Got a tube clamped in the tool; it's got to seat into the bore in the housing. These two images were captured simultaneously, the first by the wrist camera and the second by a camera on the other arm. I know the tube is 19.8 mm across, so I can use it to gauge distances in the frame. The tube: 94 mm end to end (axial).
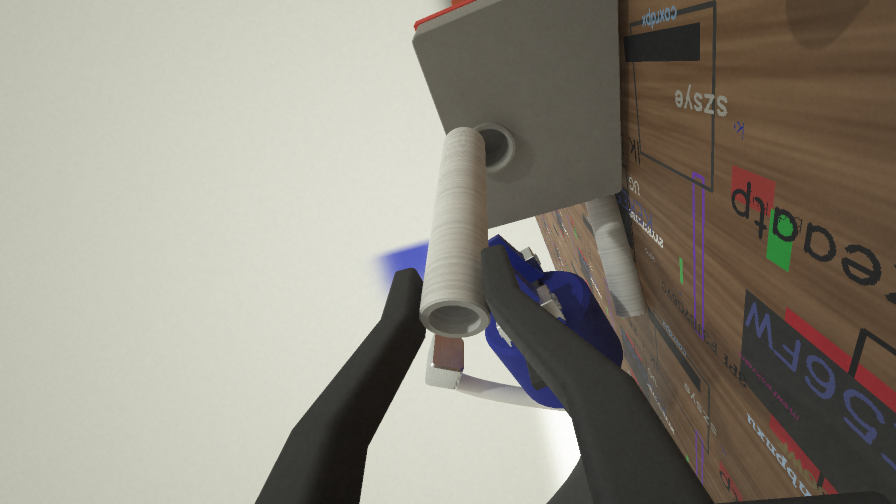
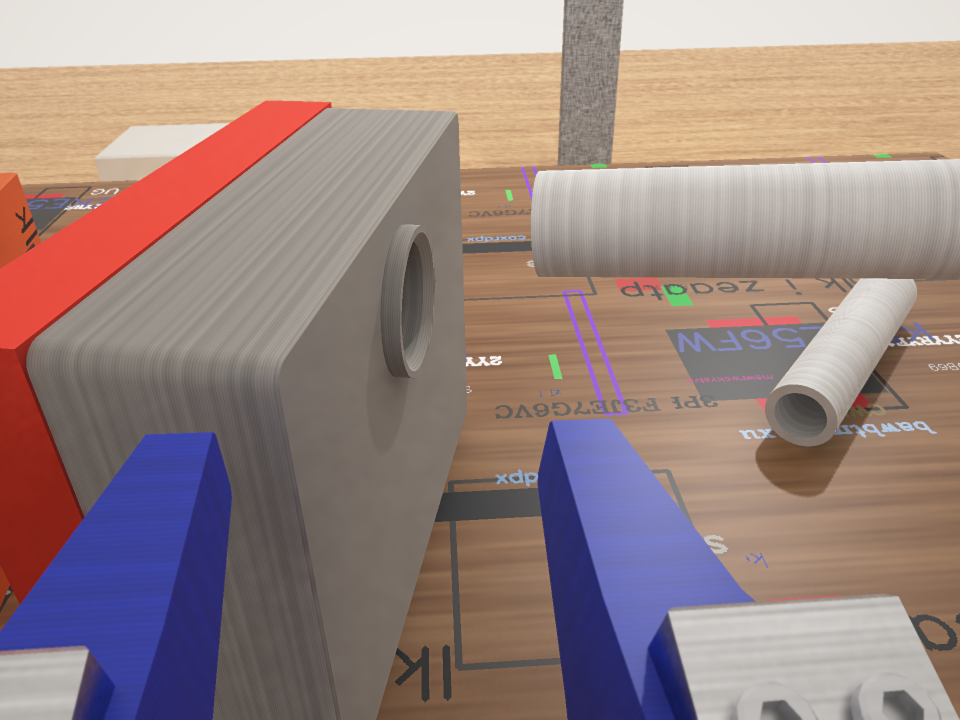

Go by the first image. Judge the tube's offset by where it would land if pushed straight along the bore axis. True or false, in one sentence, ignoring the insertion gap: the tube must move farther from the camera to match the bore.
True, it must move farther from the camera.
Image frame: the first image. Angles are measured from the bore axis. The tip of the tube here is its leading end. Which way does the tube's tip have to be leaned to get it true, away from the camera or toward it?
Away
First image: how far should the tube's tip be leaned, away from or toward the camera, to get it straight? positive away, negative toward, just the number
+4°
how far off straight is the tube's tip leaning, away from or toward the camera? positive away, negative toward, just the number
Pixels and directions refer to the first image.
-4°
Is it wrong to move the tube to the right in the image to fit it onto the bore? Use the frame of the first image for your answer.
No
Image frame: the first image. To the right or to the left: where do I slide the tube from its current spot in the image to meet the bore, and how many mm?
To the right, 12 mm
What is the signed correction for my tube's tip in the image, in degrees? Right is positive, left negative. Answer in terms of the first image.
-4°
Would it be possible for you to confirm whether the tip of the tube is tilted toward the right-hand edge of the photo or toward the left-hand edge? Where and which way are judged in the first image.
It is tilted toward the right-hand edge.
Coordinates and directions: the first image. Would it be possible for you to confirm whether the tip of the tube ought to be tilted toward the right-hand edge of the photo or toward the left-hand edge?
It ought to be tilted toward the left-hand edge.
